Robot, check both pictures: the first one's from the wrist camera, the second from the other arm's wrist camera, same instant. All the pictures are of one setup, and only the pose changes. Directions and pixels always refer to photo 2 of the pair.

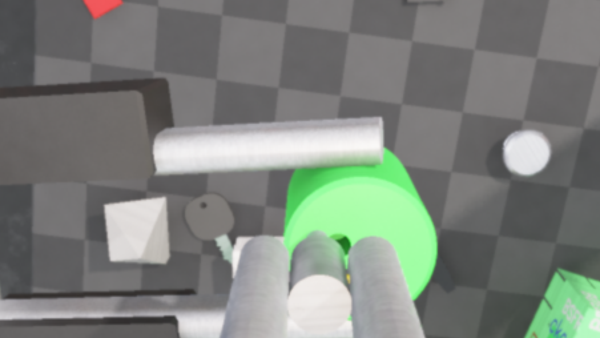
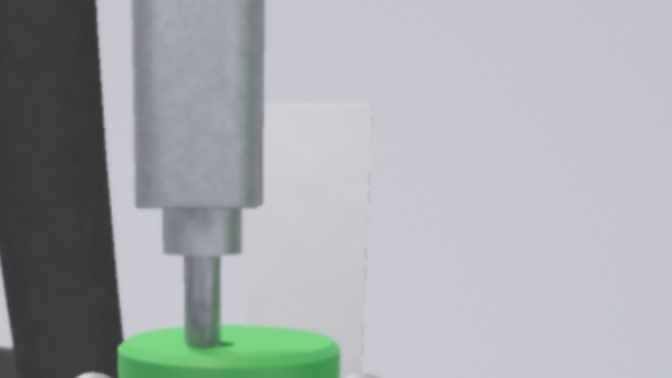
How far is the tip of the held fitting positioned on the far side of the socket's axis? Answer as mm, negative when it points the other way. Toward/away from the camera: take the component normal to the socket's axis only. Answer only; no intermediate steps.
-4
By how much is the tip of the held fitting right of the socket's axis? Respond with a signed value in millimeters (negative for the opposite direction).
-2
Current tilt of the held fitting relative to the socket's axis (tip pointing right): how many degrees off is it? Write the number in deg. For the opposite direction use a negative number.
0
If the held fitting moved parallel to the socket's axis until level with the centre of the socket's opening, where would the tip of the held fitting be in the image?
(202, 349)
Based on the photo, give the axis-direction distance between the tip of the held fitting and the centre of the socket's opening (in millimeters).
0

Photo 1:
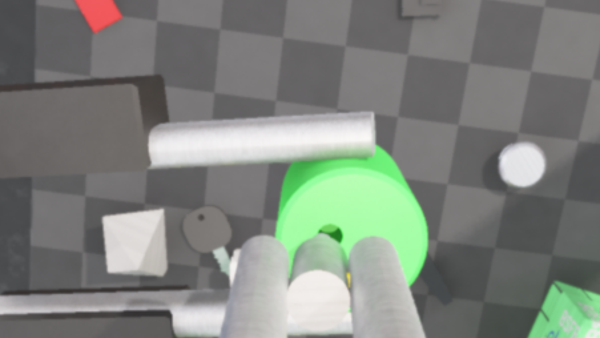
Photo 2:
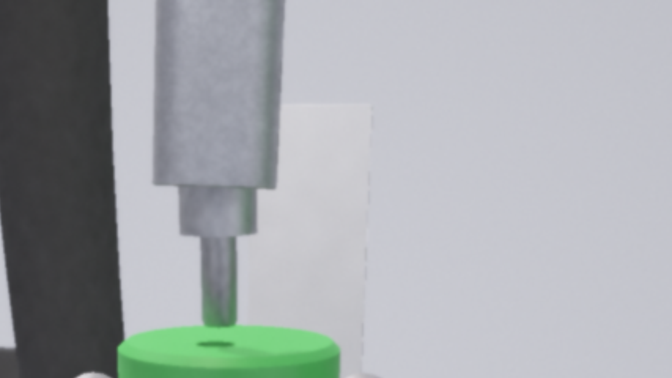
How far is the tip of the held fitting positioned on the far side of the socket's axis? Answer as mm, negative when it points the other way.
-2
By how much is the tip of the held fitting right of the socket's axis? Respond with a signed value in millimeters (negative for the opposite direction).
+1
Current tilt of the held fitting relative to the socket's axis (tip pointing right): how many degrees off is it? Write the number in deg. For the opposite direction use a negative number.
+1
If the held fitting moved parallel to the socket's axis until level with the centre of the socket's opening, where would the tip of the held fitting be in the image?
(219, 346)
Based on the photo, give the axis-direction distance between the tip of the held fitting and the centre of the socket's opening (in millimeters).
3

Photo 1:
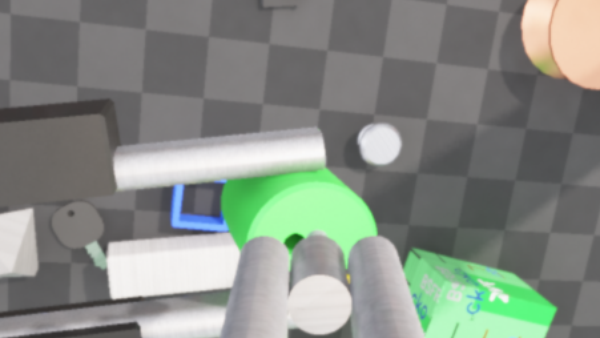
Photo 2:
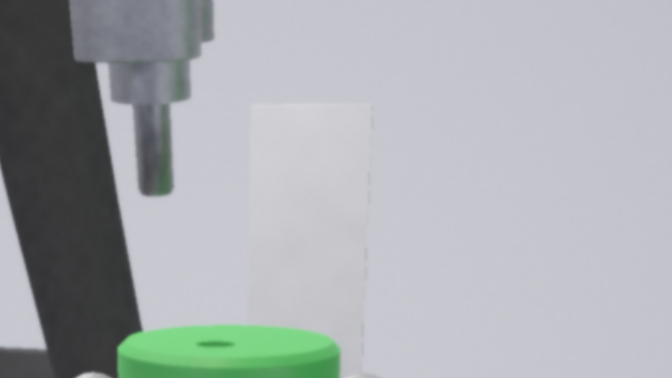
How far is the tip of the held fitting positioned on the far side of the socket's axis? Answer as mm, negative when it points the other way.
+1
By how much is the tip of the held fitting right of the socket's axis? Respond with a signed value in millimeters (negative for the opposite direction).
-8
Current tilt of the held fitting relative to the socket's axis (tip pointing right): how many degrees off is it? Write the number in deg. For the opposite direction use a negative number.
+2
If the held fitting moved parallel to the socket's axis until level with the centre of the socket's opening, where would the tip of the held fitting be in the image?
(158, 343)
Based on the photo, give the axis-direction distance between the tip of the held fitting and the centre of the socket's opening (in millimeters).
22

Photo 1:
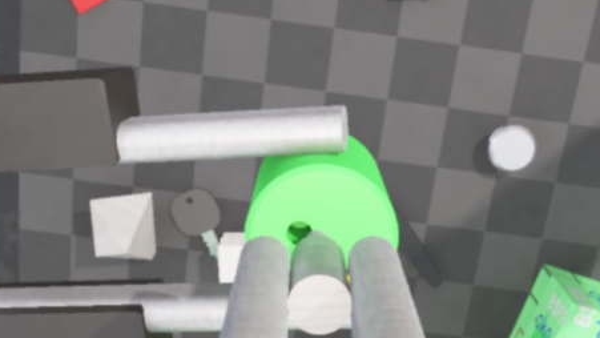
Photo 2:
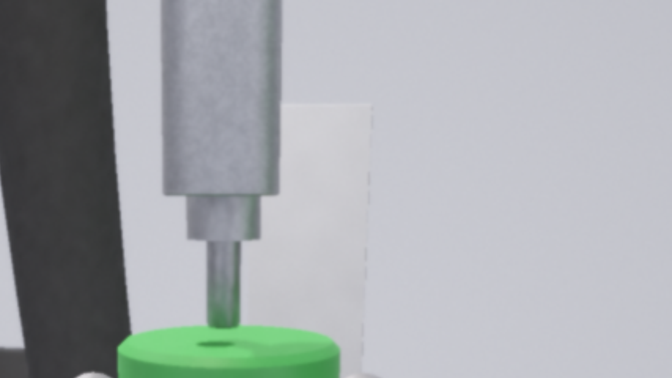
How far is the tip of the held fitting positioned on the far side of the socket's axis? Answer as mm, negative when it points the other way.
+4
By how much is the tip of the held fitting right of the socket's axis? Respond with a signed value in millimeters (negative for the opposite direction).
+1
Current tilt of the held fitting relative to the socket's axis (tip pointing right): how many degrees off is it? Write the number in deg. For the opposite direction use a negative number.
0
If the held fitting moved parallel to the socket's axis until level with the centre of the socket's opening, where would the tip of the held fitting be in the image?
(223, 340)
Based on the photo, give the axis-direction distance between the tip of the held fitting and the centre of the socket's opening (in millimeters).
2
